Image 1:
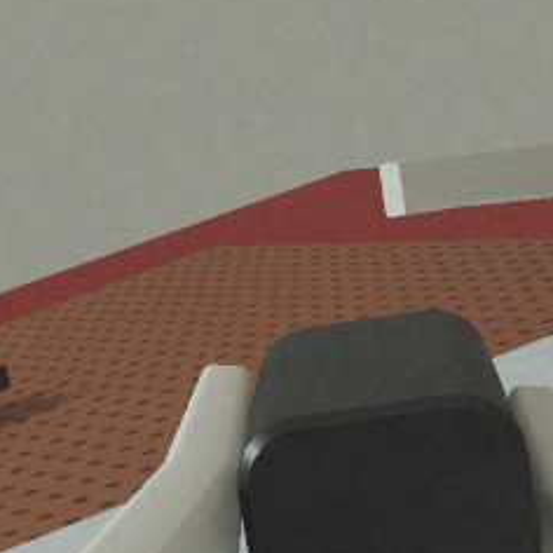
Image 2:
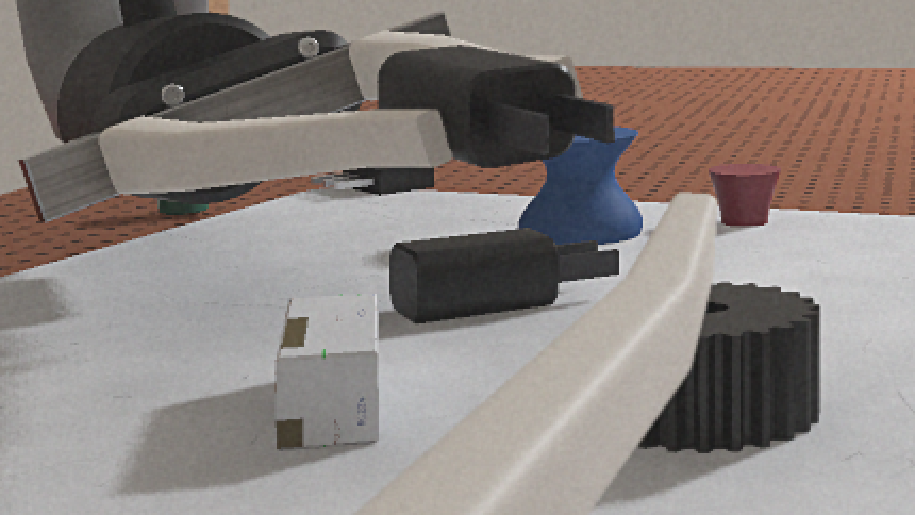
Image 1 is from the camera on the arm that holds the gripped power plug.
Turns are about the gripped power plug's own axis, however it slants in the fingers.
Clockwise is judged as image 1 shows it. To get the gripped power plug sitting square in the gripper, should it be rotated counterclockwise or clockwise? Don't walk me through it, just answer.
Clockwise
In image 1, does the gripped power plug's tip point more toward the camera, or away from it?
Away
